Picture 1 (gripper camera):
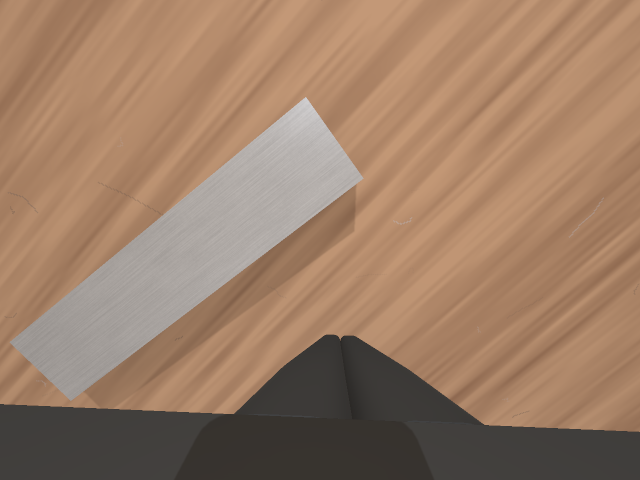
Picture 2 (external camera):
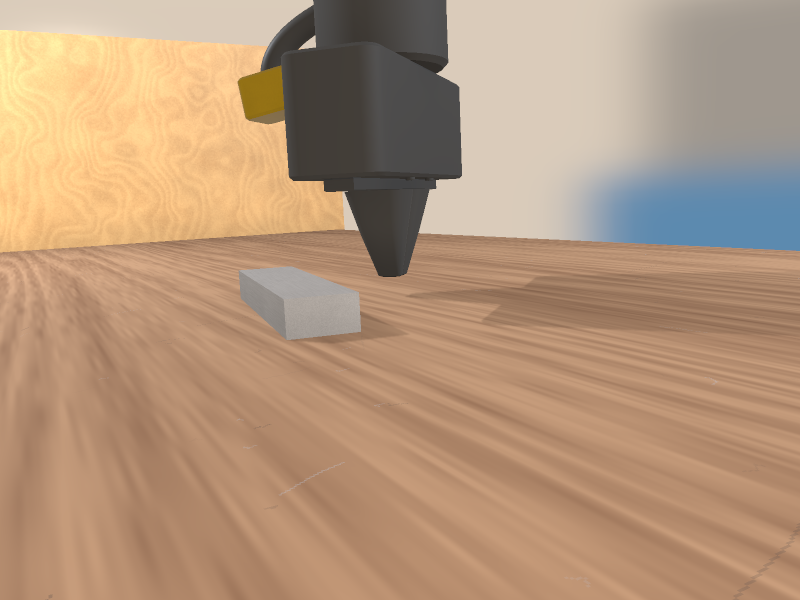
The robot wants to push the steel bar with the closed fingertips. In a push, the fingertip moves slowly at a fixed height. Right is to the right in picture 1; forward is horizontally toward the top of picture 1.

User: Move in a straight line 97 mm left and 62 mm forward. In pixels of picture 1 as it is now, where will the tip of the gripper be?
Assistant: (73, 192)

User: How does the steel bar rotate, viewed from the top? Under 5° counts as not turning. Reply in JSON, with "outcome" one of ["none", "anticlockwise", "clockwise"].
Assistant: {"outcome": "anticlockwise"}

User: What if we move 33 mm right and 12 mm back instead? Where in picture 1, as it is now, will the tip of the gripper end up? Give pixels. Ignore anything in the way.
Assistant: (418, 375)

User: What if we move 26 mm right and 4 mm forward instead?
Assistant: (405, 341)

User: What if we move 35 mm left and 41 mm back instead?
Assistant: (256, 435)

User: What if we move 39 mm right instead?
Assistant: (437, 349)

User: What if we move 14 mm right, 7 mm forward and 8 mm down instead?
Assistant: (371, 322)
